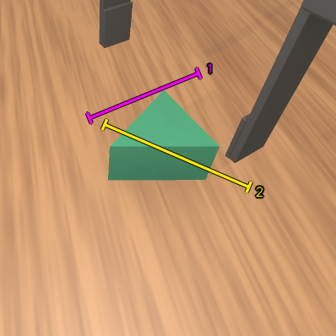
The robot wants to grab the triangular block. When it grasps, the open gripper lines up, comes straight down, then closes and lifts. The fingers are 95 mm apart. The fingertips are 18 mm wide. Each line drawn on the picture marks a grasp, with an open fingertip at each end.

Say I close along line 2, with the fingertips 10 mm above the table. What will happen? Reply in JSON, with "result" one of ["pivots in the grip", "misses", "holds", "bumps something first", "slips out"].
{"result": "holds"}
